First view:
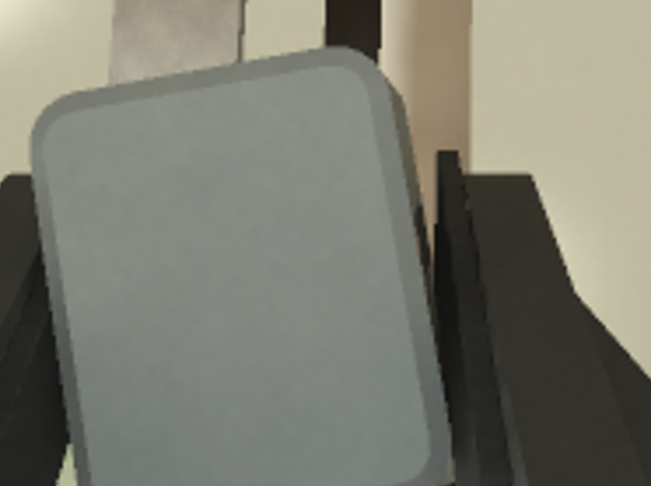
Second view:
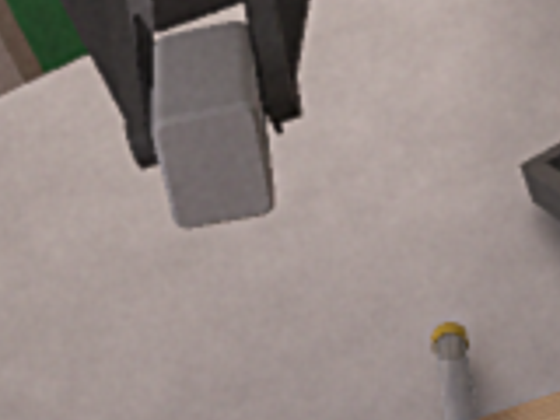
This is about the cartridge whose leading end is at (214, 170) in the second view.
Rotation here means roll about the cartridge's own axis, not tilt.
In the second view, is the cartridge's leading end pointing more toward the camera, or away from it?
Toward
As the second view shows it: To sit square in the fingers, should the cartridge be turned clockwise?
No
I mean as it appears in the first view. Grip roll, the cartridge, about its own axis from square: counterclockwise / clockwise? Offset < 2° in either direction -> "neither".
Counterclockwise
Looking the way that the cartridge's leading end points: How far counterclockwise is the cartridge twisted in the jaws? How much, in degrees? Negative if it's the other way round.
10
